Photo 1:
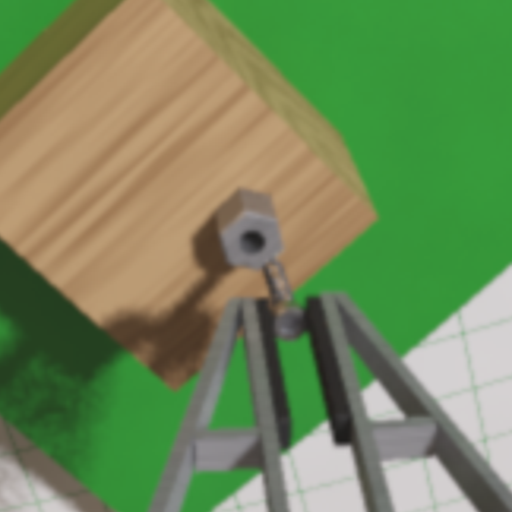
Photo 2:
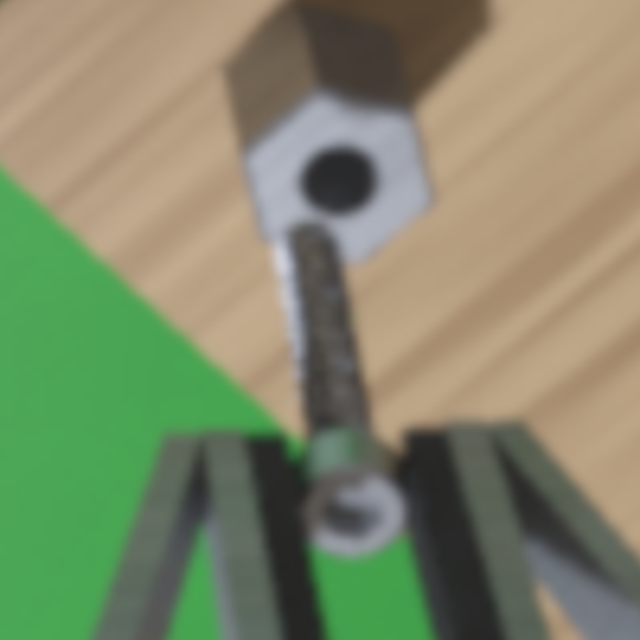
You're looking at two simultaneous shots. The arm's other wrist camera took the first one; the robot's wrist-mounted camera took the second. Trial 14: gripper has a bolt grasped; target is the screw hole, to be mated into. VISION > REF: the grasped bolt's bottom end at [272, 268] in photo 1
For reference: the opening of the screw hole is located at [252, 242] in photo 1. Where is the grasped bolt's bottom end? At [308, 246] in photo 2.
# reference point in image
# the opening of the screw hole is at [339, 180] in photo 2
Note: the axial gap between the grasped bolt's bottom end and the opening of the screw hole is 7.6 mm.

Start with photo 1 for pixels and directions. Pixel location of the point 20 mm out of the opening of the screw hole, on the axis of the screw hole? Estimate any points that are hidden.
[264, 304]
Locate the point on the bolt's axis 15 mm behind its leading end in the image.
[285, 309]
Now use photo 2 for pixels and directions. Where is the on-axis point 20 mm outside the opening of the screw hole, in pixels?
[392, 401]
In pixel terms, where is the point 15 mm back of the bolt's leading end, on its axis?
[341, 442]
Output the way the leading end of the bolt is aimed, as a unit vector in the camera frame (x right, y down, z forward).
[0.03, -0.44, 0.90]
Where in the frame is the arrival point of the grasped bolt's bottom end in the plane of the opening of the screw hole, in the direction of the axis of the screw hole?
[291, 168]
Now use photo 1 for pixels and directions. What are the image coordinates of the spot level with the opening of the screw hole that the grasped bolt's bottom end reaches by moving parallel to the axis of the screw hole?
[267, 246]
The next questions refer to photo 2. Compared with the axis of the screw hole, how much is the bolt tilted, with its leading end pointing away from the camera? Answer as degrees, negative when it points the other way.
-4
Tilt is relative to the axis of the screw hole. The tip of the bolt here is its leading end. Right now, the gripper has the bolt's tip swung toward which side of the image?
Right
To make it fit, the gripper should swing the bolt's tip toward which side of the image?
Left
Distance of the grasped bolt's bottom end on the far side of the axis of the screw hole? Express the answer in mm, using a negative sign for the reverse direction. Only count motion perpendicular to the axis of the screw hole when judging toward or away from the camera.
-1.2
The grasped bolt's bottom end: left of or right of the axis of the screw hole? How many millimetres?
2.0 mm left
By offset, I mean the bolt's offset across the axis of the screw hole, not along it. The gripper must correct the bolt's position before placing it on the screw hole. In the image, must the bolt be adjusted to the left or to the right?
To the right
